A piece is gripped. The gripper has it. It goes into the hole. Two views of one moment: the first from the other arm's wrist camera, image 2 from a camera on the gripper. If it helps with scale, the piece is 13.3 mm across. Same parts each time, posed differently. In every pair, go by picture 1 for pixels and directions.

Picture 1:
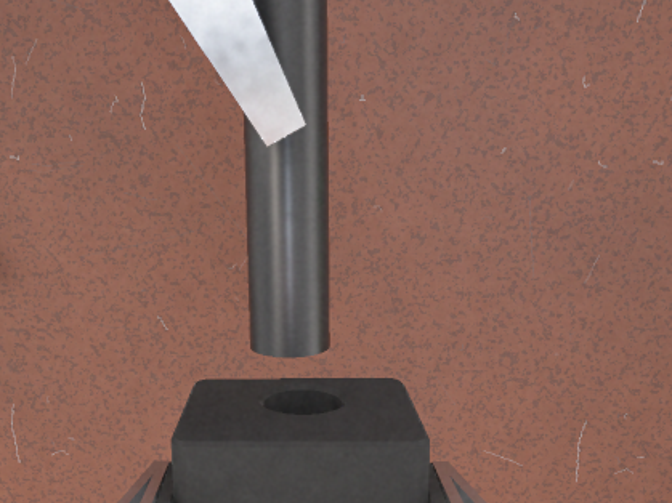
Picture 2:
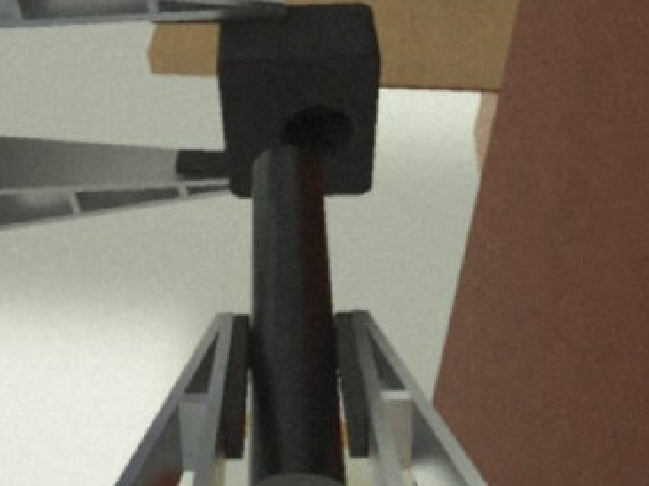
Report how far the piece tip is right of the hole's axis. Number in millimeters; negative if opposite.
-2.1
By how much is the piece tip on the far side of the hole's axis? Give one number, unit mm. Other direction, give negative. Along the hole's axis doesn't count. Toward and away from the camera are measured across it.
-6.7
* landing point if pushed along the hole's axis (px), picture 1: [291, 411]
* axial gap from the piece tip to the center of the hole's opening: 11.5 mm

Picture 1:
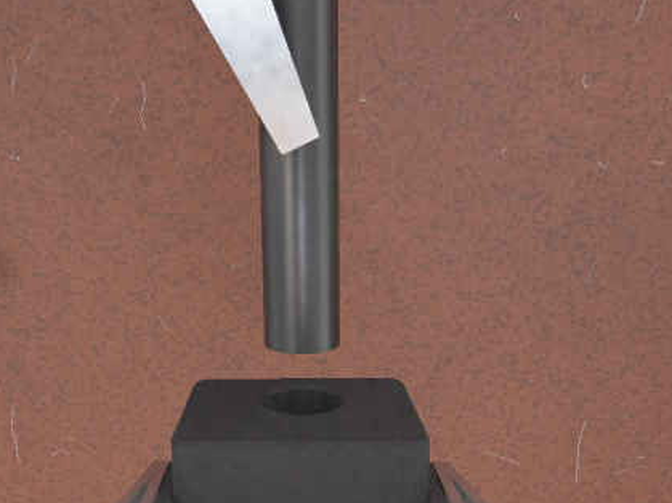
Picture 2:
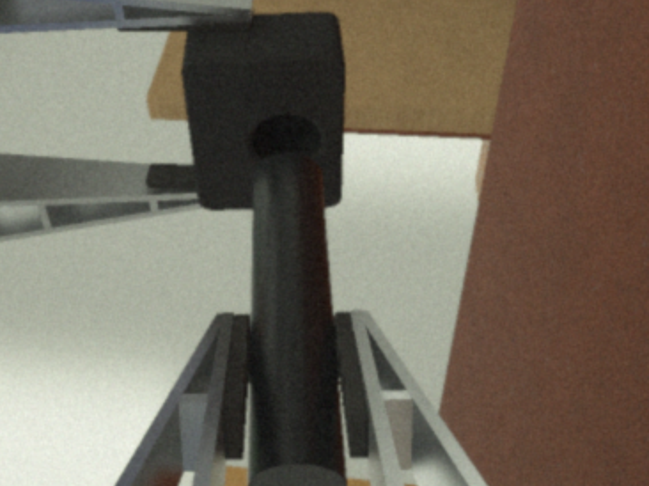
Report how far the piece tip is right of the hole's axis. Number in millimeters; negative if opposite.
0.0
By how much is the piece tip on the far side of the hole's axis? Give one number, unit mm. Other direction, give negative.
0.0
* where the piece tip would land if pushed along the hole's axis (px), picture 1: [302, 398]
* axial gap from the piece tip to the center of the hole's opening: 10.1 mm

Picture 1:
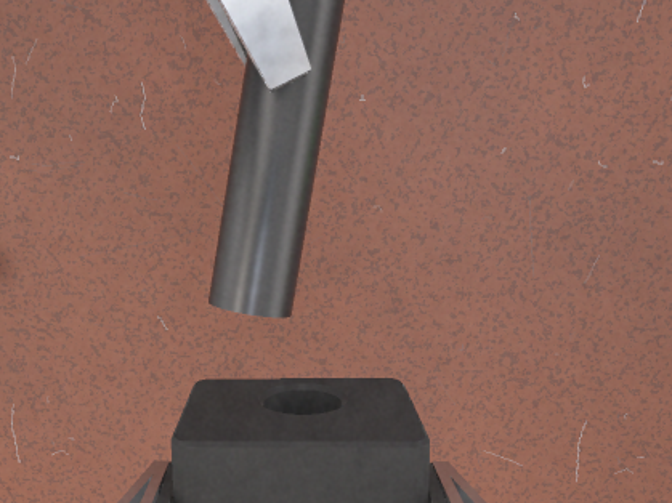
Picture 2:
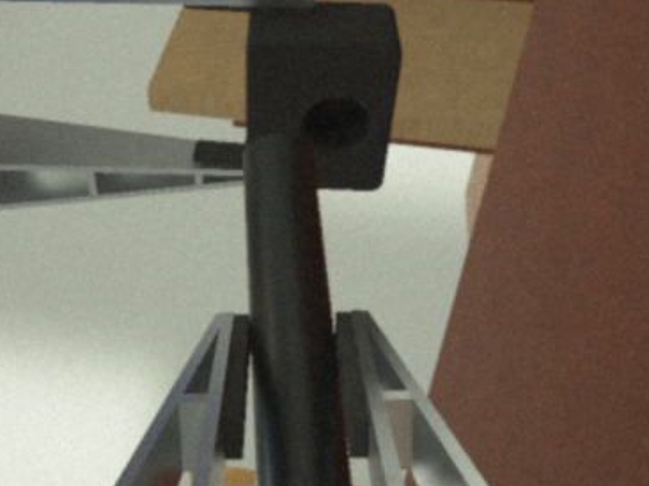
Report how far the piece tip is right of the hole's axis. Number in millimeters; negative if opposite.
-8.5
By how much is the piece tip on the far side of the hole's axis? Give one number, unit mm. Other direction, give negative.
-12.0
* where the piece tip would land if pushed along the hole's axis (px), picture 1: [253, 424]
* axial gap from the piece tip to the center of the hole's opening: 19.3 mm

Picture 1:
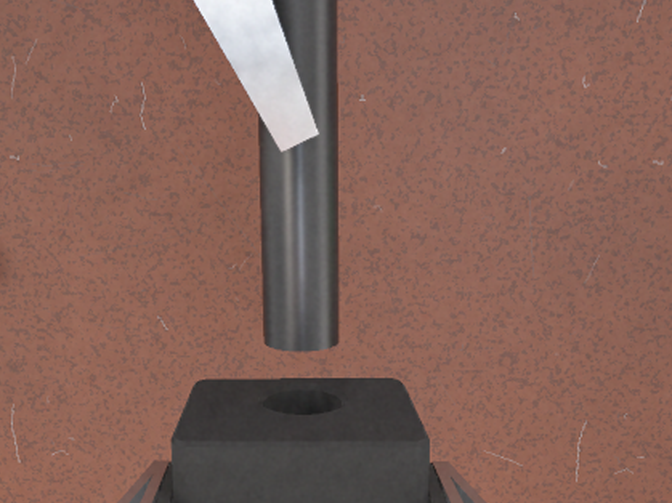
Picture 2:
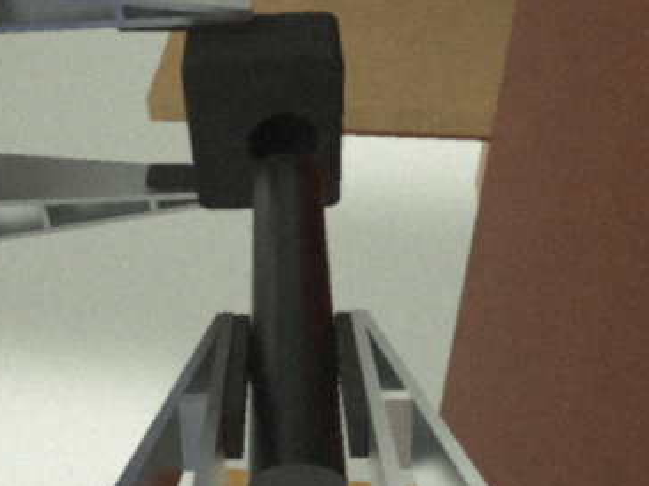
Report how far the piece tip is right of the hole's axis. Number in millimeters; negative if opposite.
-0.1
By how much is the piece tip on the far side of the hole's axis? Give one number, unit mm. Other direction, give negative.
0.2
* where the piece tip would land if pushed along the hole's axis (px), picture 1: [302, 397]
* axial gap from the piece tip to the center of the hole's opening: 10.5 mm
